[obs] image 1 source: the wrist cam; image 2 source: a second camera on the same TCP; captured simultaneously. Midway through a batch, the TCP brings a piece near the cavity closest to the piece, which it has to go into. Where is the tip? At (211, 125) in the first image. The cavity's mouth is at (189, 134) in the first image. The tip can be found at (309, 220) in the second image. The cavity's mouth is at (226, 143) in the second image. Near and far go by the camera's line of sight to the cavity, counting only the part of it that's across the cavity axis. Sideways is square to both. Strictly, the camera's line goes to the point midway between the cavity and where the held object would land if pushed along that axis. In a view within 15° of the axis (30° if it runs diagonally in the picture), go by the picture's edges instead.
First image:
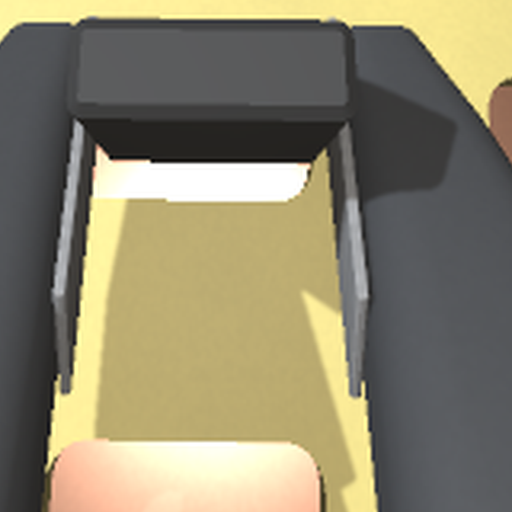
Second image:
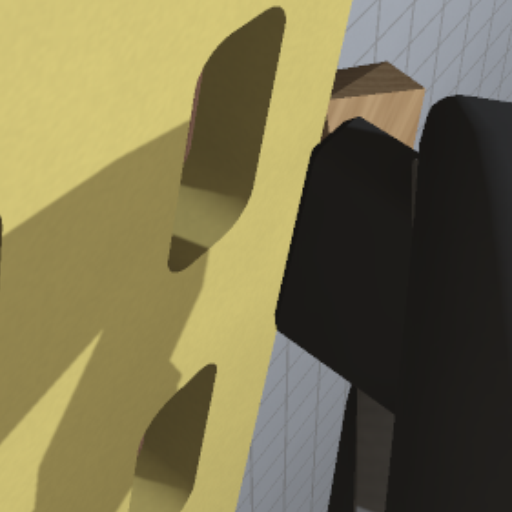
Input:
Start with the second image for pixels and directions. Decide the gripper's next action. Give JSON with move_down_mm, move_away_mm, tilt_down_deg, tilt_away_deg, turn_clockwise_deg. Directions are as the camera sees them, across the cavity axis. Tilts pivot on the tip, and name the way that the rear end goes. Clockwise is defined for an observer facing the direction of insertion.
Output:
{"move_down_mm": -1.6, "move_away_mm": -1.9, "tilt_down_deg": 0, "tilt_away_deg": 0, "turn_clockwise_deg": 0}
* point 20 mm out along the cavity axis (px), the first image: (186, 113)
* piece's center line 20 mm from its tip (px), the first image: (212, 101)
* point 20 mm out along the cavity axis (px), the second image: (411, 265)
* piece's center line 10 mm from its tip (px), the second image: (403, 283)
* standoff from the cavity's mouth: 9.8 mm
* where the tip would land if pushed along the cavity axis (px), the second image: (223, 163)
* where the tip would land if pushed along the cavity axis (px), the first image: (211, 134)
